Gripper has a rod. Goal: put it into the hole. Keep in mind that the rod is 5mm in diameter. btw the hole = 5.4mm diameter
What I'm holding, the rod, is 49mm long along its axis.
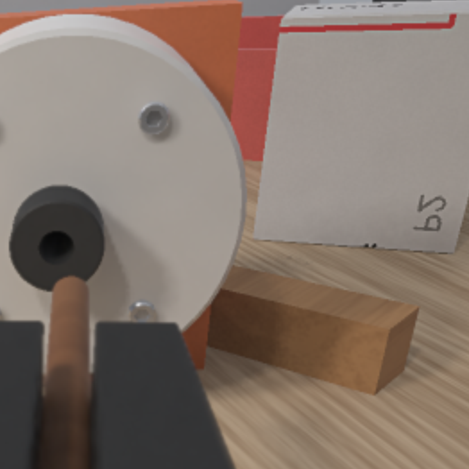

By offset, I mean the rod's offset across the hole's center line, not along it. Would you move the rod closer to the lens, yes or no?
Yes
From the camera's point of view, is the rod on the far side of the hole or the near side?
The far side
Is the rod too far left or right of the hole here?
right
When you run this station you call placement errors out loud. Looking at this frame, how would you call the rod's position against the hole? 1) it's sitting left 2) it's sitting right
2
